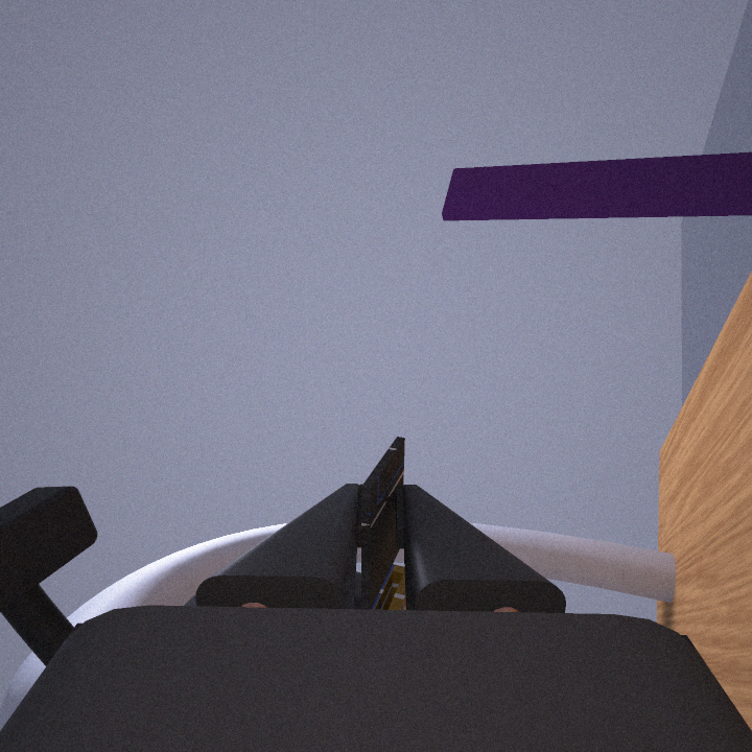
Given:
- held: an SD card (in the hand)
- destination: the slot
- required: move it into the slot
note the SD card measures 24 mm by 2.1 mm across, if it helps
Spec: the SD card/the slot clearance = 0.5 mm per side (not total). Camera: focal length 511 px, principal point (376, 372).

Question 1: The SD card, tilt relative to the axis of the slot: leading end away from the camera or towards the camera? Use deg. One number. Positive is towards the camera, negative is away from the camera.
0
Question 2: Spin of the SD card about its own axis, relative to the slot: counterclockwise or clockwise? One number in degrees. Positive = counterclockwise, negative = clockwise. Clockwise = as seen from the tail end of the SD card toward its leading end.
0
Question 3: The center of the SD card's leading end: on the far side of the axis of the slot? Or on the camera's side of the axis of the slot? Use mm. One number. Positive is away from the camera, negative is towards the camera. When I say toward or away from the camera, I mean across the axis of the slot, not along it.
3.7
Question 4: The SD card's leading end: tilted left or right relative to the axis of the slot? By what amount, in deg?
0 degrees
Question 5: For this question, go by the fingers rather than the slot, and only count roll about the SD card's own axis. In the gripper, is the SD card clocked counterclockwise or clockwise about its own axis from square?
Clockwise
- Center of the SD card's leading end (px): (383, 575)
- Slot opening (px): (382, 606)
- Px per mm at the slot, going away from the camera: 3.2
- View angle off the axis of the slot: 46 degrees
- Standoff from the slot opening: 5.9 mm
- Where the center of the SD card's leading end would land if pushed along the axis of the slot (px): (382, 594)
